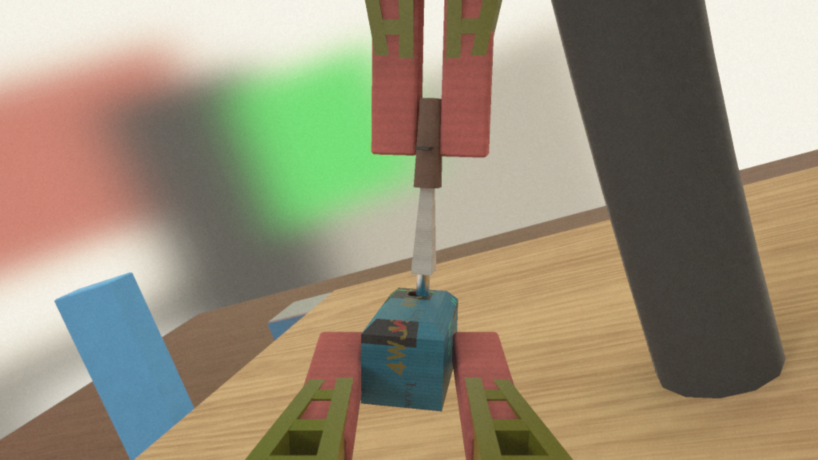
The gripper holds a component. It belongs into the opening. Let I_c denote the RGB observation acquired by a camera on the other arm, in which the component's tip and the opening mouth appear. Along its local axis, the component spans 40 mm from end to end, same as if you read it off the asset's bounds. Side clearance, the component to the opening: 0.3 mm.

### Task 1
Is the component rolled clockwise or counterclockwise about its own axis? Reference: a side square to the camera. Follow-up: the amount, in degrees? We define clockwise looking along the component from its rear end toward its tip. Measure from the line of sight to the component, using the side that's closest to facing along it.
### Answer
Clockwise, 9 deg
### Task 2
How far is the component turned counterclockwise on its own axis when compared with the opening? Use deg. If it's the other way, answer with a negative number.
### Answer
-1
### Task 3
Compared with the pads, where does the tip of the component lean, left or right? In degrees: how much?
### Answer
Left, 1 deg
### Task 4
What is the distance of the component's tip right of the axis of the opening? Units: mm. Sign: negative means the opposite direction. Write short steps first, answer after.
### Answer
Tip at (422, 294), opening at (415, 293)
Gap along the axis ≈ 0.2 mm
Pushed straight in, it lands at (422, 295)
Its miss has a component of 7.5 px right
Scale that way ≈ 4.73 px/mm
Offset = 7.5 / 4.73 = 1.6 mm
Answer: 1.6
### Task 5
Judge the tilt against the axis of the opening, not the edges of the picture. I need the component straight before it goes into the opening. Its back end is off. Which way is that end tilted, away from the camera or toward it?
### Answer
Away from the camera.
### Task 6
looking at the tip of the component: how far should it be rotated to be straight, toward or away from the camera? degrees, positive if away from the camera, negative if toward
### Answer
+3°
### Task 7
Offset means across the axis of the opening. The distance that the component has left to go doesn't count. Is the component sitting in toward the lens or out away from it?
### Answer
in
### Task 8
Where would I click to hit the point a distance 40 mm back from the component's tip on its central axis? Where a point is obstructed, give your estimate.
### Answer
(431, 100)
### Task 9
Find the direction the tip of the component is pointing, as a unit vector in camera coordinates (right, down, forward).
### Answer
[-0.04, 0.99, 0.13]
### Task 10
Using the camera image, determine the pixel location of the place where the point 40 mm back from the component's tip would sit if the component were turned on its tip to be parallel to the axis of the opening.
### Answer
(427, 100)
